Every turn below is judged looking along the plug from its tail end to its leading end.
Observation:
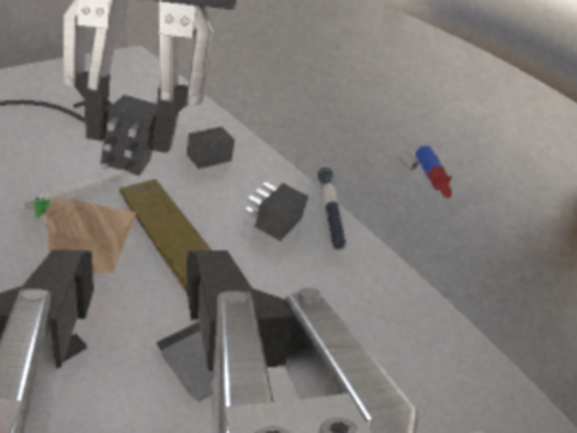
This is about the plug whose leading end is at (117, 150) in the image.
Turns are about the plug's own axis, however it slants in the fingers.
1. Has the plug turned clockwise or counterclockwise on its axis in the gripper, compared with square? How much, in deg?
Counterclockwise, 7°

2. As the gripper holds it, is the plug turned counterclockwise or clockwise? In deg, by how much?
Counterclockwise, 7°

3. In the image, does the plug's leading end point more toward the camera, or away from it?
Toward
